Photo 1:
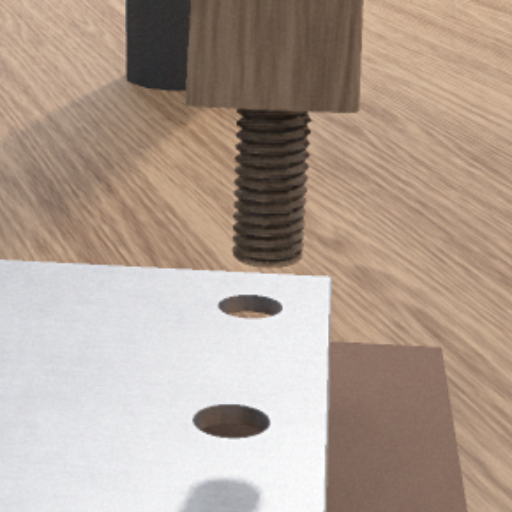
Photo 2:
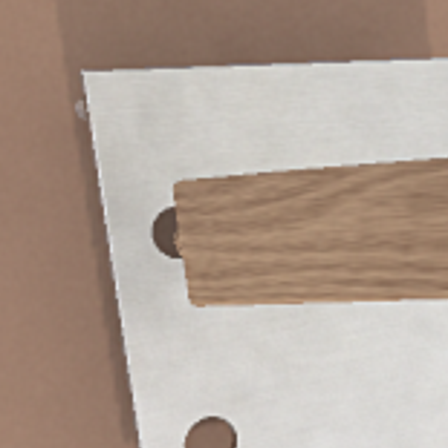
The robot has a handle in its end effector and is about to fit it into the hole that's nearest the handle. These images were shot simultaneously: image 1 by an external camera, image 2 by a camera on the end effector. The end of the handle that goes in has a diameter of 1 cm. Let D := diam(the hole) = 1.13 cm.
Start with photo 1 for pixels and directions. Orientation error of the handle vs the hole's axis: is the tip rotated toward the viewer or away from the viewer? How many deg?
0.0°
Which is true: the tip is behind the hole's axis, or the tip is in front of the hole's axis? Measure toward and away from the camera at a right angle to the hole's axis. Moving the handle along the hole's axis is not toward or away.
behind
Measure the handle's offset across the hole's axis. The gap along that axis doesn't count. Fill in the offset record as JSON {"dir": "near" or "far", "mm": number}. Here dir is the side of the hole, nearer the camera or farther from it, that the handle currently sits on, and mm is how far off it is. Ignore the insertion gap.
{"dir": "far", "mm": 1.2}
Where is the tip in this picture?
(267, 256)
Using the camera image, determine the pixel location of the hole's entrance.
(231, 420)
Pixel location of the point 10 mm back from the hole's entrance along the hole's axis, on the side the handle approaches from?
(233, 357)
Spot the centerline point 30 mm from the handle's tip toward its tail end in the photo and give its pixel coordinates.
(277, 34)
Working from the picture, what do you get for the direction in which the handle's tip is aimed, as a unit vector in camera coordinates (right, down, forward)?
[-0.02, 0.90, 0.44]
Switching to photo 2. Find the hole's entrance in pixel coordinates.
(179, 232)
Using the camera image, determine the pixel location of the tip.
(200, 239)
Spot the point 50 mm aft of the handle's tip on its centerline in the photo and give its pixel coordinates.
(306, 233)
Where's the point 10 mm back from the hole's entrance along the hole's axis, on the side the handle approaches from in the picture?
(195, 231)
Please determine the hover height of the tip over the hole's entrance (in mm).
24.8 mm
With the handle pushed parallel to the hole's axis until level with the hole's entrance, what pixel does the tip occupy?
(161, 241)
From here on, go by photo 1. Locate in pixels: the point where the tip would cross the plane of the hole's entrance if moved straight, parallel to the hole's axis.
(259, 418)
